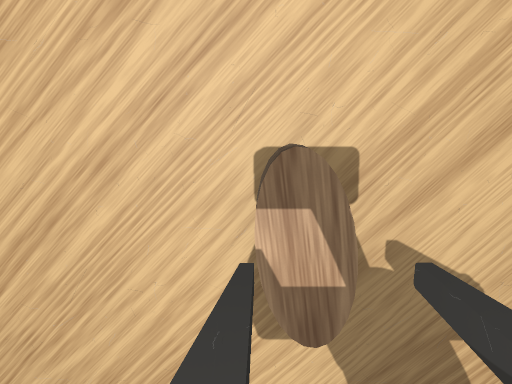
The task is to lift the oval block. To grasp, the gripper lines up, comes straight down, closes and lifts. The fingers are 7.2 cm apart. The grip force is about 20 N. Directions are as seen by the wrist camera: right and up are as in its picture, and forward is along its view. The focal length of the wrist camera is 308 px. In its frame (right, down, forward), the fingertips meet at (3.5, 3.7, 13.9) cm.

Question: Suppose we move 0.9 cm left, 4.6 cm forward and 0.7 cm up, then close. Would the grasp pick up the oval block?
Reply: Yes
